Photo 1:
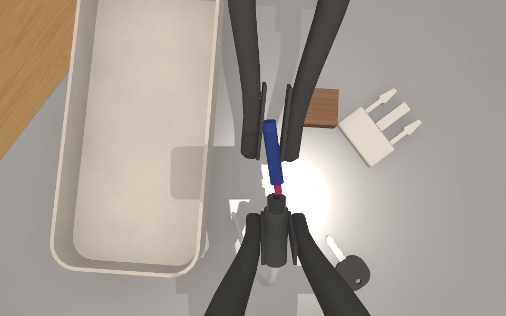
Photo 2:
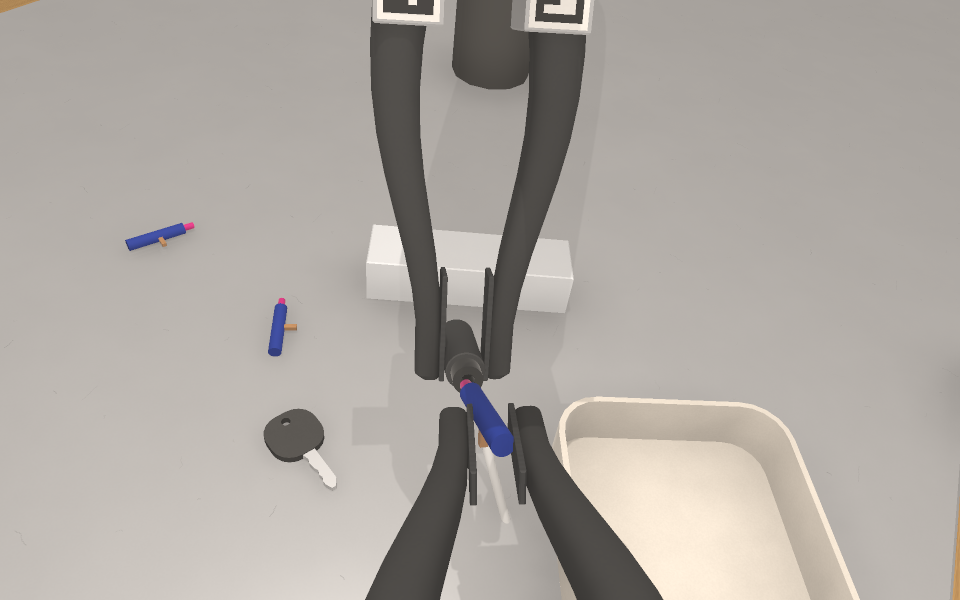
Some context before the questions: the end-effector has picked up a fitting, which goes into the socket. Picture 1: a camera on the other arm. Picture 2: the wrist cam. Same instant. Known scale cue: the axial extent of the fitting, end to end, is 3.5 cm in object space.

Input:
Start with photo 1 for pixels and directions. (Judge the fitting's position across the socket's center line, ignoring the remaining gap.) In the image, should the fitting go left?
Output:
Yes
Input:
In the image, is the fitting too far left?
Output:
No
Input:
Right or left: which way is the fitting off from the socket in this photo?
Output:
It's off to the right.
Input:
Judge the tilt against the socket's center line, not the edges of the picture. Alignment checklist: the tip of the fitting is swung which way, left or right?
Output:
right
